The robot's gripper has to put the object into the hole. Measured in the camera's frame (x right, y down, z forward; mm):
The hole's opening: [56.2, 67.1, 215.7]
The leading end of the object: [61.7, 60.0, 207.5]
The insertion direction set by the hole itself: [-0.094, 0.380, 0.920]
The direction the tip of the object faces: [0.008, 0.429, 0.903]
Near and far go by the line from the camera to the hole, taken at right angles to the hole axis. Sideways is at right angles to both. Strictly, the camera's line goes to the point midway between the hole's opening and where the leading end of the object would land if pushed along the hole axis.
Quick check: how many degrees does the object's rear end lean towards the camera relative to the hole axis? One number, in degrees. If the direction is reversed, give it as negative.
5
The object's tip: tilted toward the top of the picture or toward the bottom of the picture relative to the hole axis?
down
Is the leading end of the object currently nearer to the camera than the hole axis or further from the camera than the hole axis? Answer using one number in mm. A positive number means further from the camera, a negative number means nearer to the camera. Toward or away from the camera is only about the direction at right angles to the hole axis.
5.3
